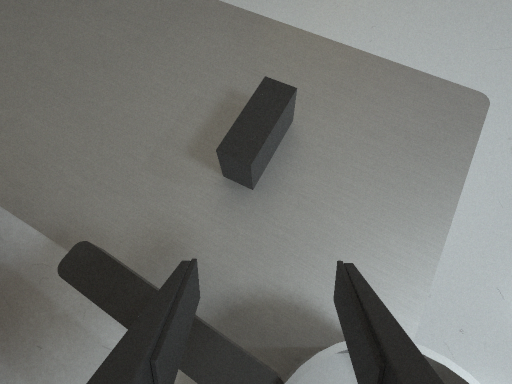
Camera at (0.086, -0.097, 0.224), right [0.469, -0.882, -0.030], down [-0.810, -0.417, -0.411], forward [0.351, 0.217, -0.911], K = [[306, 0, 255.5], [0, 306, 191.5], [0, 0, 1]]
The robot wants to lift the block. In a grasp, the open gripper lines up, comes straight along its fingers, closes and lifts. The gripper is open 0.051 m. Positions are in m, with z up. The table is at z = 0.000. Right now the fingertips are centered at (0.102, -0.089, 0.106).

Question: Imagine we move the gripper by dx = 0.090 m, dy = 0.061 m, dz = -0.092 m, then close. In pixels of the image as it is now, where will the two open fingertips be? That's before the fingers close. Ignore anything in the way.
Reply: (217, 157) and (281, 157)

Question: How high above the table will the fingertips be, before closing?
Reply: 0.014 m

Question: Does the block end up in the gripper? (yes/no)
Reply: yes
